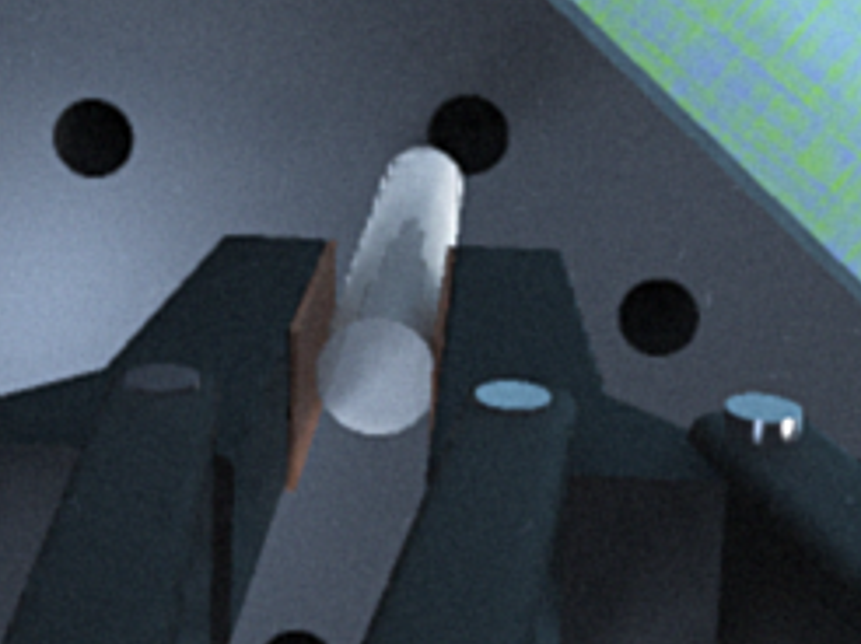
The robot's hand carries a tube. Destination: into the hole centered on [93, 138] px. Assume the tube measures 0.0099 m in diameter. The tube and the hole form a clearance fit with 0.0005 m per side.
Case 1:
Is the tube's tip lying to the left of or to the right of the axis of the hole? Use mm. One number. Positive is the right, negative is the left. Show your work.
Tip at (422, 185), hole at (93, 138)
Gap along the axis ≈ 10.6 mm
Pushed straight in, it lands at (426, 167)
Its miss has a component of 333.0 px to the right
Scale that way ≈ 7.58 px/mm
Offset = 333.0 / 7.58 = 43.9 mm
Answer: 43.9
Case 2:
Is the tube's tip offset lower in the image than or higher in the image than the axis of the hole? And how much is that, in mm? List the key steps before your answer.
Tip at (422, 185), hole at (93, 138)
Gap along the axis ≈ 10.6 mm
Pushed straight in, it lands at (426, 167)
Its miss has a component of 25.9 px toward the bottom of the picture
Scale that way ≈ 7.48 px/mm
Offset = 25.9 / 7.48 = 3.5 mm
Answer: 3.5 mm lower
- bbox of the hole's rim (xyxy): [52, 98, 134, 178]
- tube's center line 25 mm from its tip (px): (409, 237)
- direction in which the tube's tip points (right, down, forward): [0.04, -0.14, 0.99]
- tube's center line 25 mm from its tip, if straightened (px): (409, 237)
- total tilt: 0 degrees
